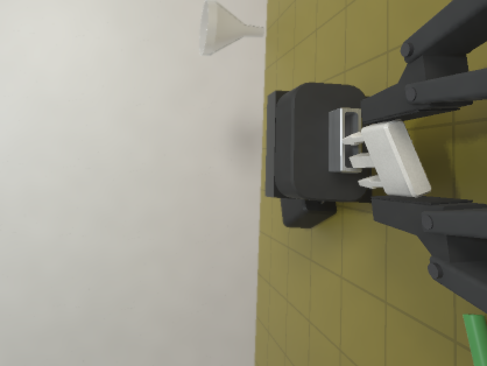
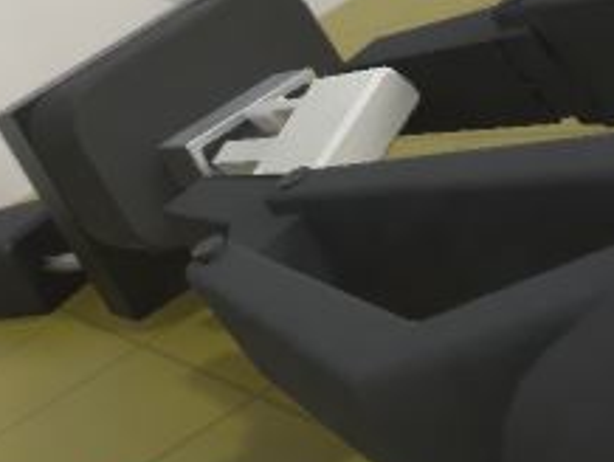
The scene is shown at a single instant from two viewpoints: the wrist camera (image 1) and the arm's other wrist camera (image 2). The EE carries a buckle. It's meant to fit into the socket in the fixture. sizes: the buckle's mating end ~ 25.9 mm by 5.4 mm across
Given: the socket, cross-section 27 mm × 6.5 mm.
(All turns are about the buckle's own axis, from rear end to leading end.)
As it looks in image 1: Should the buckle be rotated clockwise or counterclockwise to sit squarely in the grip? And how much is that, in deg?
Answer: clockwise, 16 deg
